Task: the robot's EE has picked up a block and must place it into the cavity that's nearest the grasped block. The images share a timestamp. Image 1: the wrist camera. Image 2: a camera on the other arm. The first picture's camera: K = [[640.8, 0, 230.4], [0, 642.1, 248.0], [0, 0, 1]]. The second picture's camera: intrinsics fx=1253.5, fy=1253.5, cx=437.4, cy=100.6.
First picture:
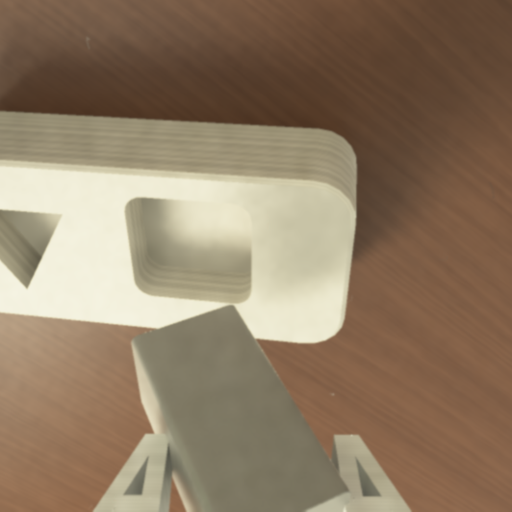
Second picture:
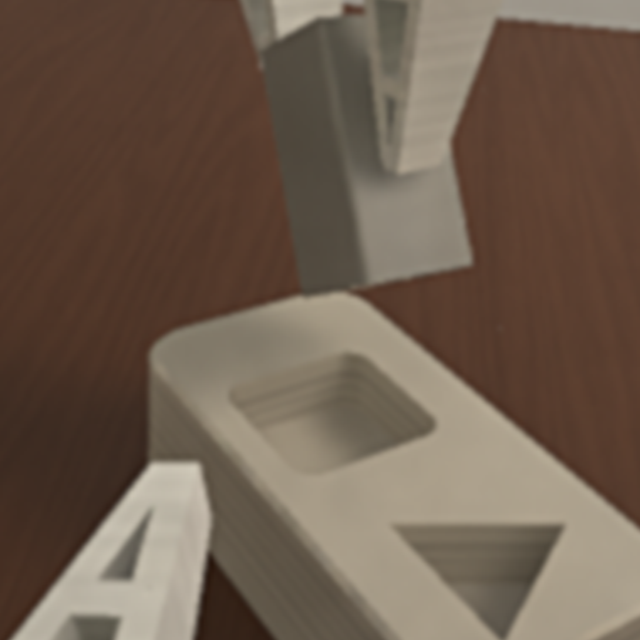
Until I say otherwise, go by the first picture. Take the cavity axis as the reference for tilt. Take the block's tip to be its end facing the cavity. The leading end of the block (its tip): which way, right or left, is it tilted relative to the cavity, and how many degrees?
Left, 33°

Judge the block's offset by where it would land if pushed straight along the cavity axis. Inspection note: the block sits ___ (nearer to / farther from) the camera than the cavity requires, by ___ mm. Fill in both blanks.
Farther from, 11.0 mm

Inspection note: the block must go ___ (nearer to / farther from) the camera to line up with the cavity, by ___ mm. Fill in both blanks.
Nearer to, 11.0 mm

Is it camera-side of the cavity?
No.

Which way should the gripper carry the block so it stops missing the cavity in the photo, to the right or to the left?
It should carry it to the left.

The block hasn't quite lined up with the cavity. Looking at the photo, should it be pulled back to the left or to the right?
It should be pulled back to the left.

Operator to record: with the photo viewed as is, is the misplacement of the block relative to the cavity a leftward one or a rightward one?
Rightward
